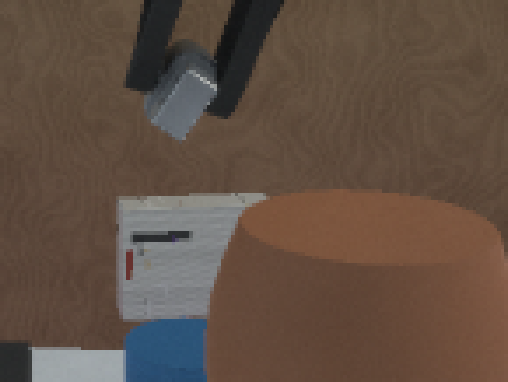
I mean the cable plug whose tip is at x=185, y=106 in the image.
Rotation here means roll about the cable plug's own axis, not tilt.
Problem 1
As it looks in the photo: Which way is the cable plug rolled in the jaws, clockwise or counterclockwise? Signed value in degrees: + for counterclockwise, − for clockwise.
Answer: -15
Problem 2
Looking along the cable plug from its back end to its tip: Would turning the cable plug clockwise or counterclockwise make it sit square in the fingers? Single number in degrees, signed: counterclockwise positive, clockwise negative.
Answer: -15
